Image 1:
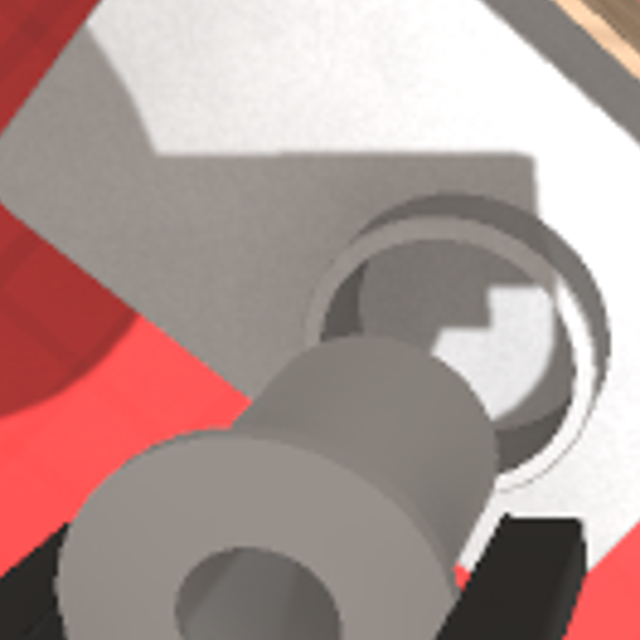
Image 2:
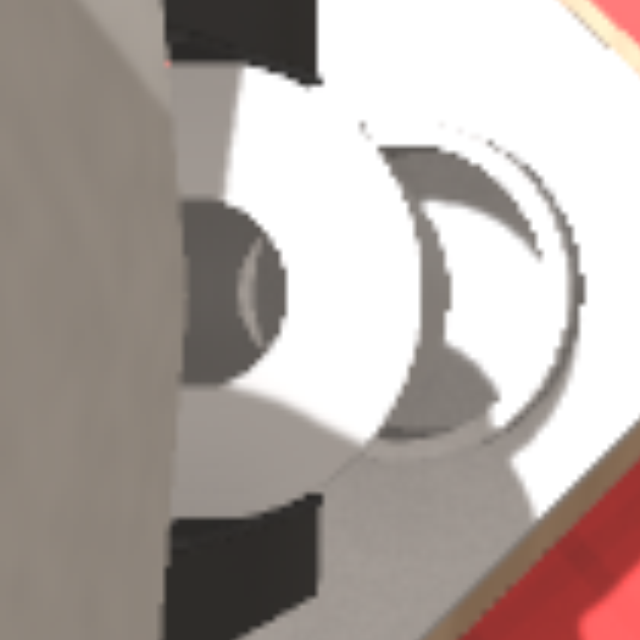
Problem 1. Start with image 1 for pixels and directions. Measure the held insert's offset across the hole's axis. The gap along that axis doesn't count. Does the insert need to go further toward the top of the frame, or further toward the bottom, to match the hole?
Further toward the bottom
